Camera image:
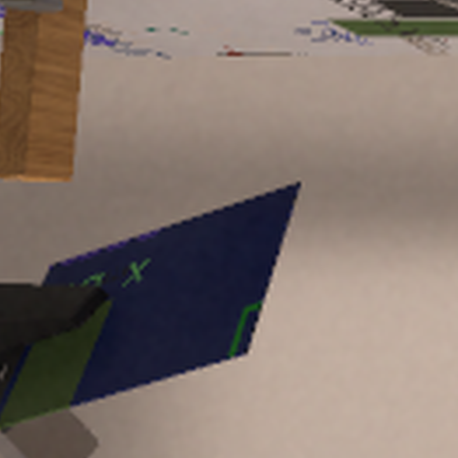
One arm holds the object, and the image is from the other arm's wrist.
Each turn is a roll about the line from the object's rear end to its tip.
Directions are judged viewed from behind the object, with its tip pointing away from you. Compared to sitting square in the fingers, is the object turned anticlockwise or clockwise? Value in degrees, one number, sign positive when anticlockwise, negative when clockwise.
-18

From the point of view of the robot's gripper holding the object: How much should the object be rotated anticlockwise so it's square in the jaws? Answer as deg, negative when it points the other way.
18

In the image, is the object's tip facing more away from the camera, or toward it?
Toward

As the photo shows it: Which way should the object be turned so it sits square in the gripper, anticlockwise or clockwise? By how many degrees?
Clockwise, 18°
